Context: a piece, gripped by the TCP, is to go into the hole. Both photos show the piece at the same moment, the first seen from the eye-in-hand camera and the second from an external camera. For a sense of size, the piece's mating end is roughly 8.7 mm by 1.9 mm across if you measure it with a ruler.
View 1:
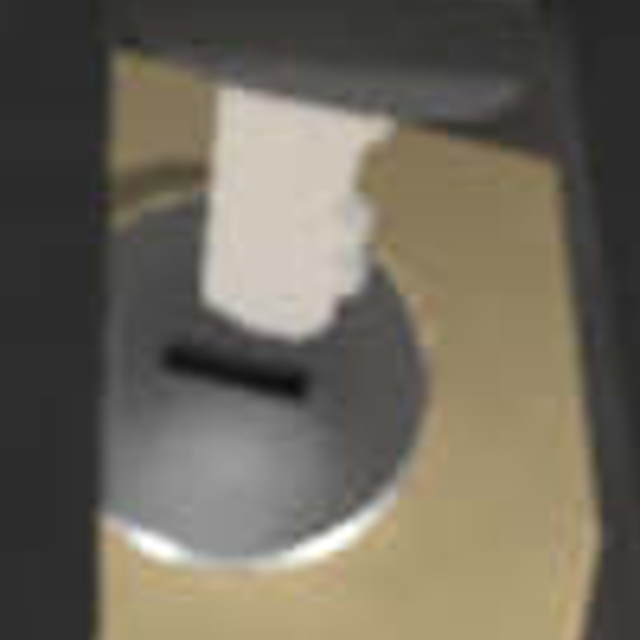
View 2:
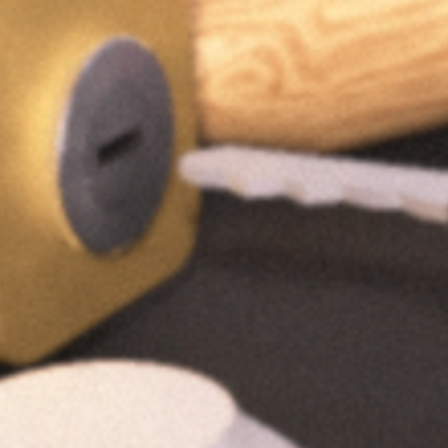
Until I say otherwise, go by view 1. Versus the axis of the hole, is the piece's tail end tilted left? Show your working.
Tip at (278, 318)
30 mm back along its center line: (311, 101)
If it were straight, that would be at (337, 117)
The difference has a component of 28.7 px left
At about 20.67 px/mm, that's 28.7 / 20.67 = 1.4 mm
Its tail end leans asin(1.4 / 30) = 3° that way, so its tip points right
Answer: Yes
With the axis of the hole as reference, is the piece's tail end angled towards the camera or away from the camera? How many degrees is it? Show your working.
If it were straight, the piece would be seen about 20° from end-on
It's seen about 21° from end-on
Its tail end leans 21 - 20 = 1° away from the camera, so its tip points towards the camera
Answer: 1° away
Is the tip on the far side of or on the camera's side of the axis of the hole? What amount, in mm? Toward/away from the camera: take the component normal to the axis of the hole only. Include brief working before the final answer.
View 1: tip at (278, 318), hole at (235, 370)
View 2: tip at (185, 165), hole at (119, 146)
Let g be the gap along the axis, d the offset away from view 1's camera, and s the offset to the right in view 1
s ≈ 1.6 mm
In view 1 it looks 3.5 mm out along the axis: 0.32 g + 0.95 d - 0.01 s = 3.5
In view 2 it looks 7.4 mm out along the axis: 0.85 g + 0.17 d - 0.49 s = 7.4
Solving: g = 9.5 mm, d = 0.5 mm
Answer: 0.5 mm to the far side
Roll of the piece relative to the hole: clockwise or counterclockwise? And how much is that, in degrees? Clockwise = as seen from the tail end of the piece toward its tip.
2° counterclockwise
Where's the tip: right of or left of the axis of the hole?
Right
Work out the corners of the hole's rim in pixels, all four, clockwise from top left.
(166, 333), (313, 371), (304, 407), (157, 369)
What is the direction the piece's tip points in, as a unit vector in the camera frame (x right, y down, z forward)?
[-0.03, 0.43, 0.90]
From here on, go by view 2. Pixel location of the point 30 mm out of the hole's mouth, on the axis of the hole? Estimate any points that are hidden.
(361, 176)
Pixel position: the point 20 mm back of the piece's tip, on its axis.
(353, 186)
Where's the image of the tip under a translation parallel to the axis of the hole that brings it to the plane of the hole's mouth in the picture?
(112, 155)
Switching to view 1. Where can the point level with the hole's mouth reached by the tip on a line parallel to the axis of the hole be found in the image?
(263, 368)
